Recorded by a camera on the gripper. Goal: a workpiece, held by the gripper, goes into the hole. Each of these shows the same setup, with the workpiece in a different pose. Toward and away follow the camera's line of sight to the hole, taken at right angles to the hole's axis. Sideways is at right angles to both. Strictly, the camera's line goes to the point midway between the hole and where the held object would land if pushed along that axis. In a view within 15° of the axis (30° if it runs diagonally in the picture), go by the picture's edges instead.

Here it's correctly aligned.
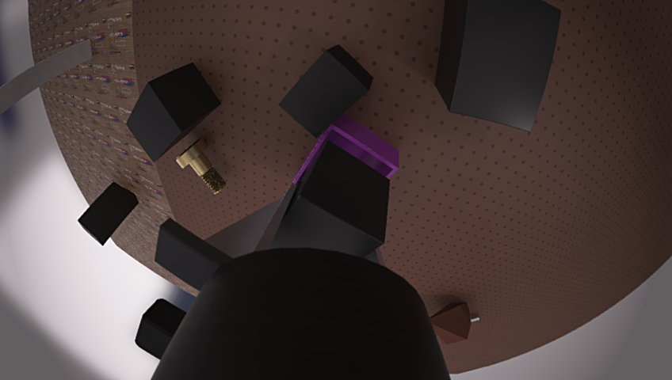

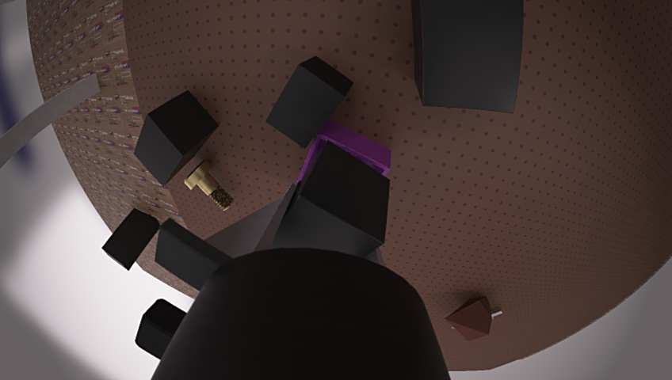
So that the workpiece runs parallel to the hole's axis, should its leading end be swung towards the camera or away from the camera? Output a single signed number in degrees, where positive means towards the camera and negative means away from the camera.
0

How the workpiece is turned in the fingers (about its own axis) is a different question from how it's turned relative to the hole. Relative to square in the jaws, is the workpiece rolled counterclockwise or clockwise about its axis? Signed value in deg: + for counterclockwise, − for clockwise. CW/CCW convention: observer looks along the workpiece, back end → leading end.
0

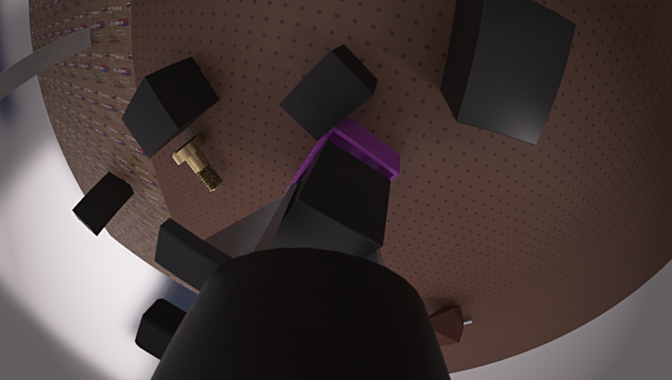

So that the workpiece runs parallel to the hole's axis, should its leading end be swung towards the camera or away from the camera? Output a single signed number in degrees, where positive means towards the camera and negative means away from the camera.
-1

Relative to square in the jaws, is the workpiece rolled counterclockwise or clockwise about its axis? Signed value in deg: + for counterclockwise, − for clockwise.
0

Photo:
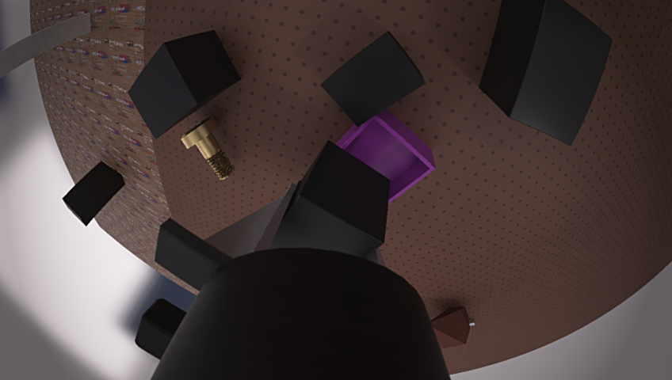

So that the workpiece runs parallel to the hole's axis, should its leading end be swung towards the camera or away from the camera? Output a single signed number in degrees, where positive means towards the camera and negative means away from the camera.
0

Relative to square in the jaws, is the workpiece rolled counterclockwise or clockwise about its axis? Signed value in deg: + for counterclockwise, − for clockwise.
0

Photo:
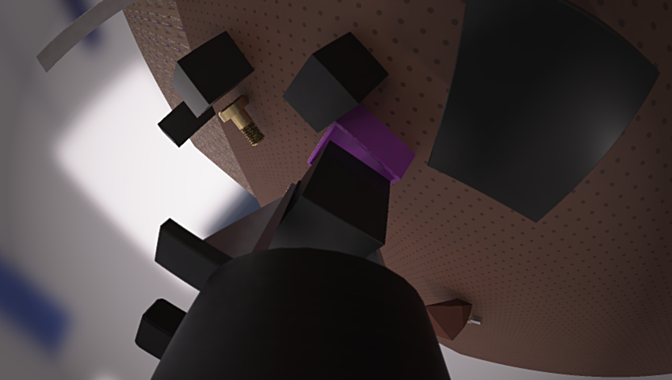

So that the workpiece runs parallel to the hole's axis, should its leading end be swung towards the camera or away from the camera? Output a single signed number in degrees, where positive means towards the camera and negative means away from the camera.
+26

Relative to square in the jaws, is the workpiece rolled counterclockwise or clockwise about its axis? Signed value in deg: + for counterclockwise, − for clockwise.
-2

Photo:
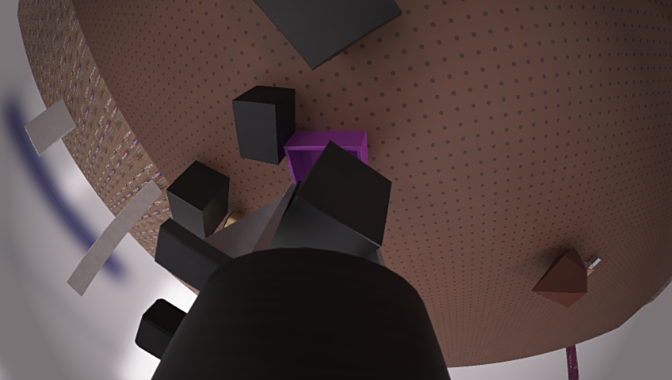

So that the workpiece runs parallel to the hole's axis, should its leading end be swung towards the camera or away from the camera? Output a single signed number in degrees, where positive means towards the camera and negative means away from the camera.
-1

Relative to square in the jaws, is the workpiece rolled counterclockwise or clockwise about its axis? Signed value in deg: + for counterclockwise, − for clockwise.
0

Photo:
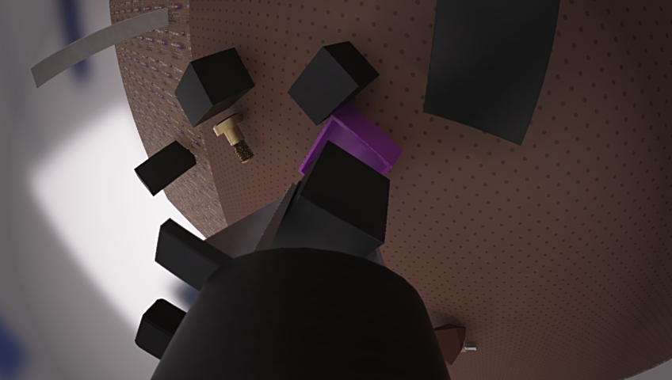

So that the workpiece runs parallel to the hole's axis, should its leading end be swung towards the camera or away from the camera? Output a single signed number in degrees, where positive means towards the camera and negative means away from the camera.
+11

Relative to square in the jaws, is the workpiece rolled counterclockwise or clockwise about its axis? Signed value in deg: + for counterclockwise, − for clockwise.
0

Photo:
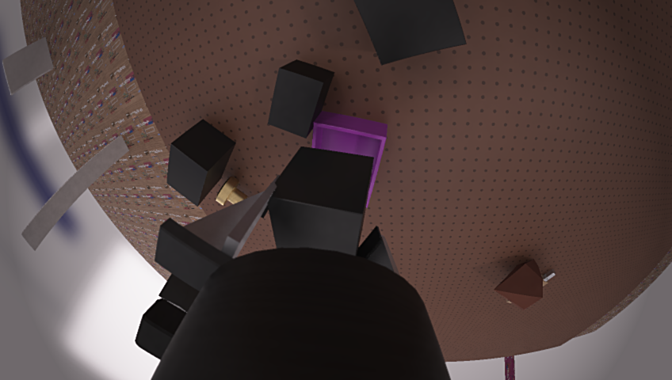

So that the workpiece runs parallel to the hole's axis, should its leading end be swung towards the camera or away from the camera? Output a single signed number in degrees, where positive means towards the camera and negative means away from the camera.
+2

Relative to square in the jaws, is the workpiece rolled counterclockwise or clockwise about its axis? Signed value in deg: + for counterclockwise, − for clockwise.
+29
